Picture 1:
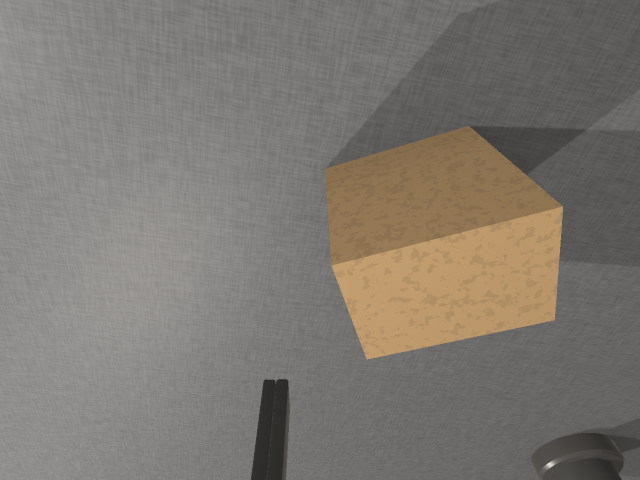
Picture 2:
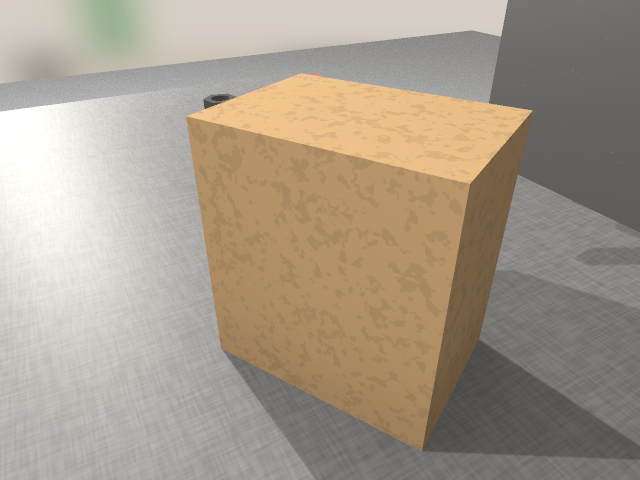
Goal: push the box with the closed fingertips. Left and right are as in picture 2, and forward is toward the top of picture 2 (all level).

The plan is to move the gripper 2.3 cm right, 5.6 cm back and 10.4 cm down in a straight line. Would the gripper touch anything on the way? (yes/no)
yes
